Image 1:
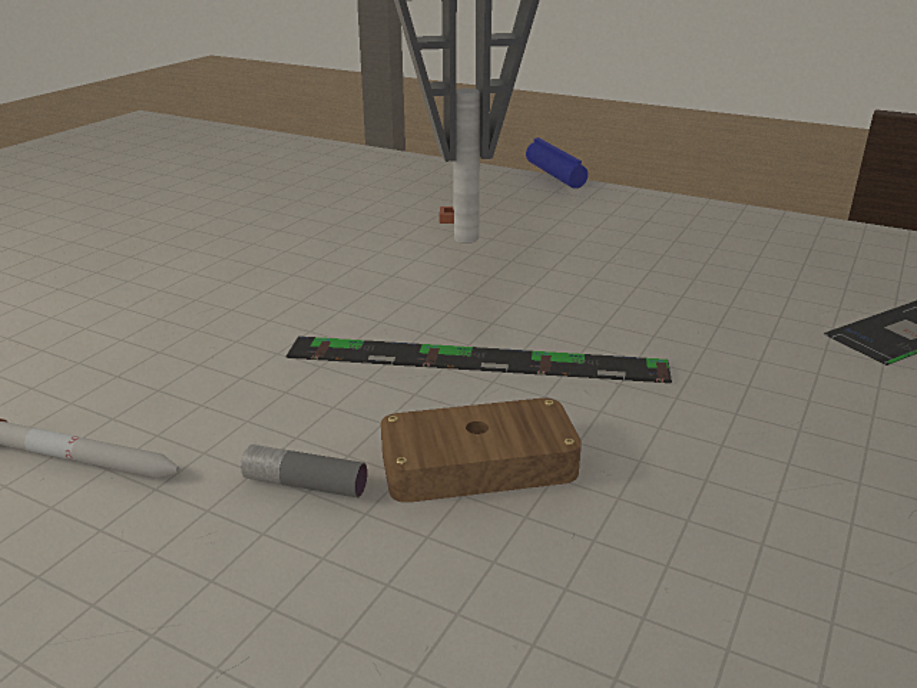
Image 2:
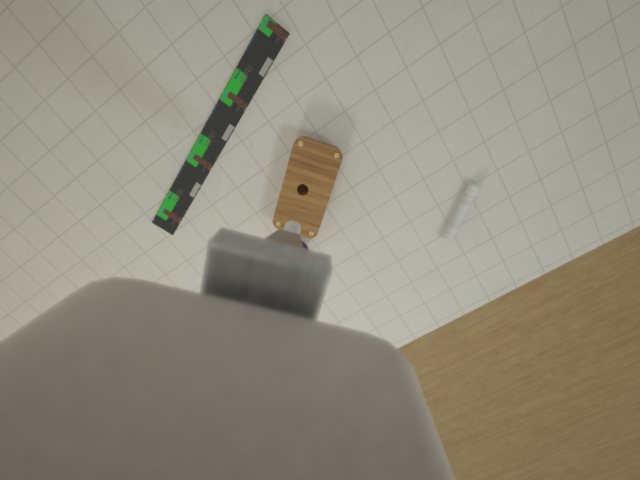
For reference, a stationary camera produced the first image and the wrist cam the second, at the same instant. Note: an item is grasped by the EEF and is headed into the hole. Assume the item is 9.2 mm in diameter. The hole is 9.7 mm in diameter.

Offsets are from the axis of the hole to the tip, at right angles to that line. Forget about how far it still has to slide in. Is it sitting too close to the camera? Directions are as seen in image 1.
Yes
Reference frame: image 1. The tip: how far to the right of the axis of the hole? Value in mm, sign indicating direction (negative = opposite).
-4.7
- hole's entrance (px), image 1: (477, 427)
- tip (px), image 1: (466, 239)
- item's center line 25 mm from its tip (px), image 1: (466, 173)
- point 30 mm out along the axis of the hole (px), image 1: (477, 366)
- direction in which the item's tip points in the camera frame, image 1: [0.00, 0.87, 0.49]
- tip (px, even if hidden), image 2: (292, 227)
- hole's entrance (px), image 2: (302, 189)
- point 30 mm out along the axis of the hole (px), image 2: (300, 197)
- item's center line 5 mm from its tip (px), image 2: (292, 230)
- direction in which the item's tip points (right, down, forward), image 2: [0.00, -0.35, 0.94]
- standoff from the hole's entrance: 85.4 mm
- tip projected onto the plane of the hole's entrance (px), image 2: (301, 195)
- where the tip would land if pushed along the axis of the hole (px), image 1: (465, 429)
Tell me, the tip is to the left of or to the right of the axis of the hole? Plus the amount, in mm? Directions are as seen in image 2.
0.9 mm left
